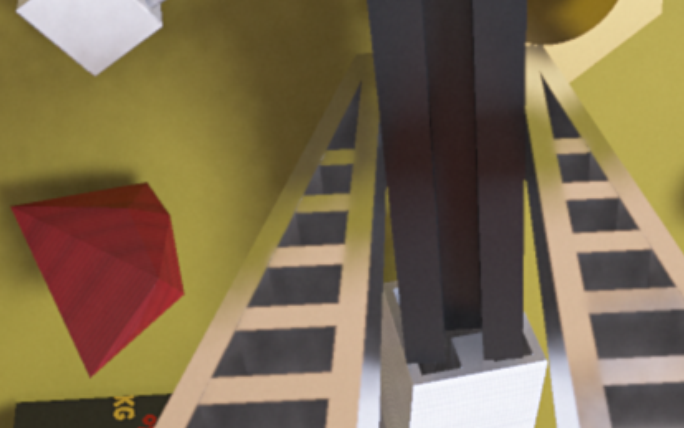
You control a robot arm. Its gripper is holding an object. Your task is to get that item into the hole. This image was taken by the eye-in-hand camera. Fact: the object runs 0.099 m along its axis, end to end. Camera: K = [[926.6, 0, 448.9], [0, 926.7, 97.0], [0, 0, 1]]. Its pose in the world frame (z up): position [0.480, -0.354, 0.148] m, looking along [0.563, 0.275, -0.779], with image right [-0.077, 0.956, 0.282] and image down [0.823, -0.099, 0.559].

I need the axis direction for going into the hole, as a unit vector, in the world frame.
[1.00, 0.00, 0.00]
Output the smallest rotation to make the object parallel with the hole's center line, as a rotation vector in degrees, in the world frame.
[0, 0, -7]
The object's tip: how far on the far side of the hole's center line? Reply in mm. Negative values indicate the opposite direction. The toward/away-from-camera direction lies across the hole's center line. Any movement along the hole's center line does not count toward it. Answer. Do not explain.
-1
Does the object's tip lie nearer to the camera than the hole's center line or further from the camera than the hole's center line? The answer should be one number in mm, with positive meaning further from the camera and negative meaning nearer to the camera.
-1
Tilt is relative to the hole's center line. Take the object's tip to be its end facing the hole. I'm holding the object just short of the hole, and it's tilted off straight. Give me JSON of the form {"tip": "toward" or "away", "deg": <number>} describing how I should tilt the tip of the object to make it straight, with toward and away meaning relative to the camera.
{"tip": "toward", "deg": 3.0}
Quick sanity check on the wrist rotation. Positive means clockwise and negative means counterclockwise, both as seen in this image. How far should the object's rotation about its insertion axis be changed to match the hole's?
-14.9°
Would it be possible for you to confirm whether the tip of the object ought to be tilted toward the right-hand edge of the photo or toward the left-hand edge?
It ought to be tilted toward the left-hand edge.
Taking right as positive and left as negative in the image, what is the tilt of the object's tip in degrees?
6.5°
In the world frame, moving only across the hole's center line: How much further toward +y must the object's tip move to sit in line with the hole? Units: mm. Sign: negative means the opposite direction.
0
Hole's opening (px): (461, 320)
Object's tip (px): (462, 319)
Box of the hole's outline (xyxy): [396, 272, 529, 375]
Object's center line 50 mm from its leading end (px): (451, 101)
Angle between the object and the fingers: 90.0°
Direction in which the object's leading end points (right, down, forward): [0.04, 0.80, 0.60]
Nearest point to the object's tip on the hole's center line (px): (462, 315)
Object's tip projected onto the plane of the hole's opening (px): (461, 325)
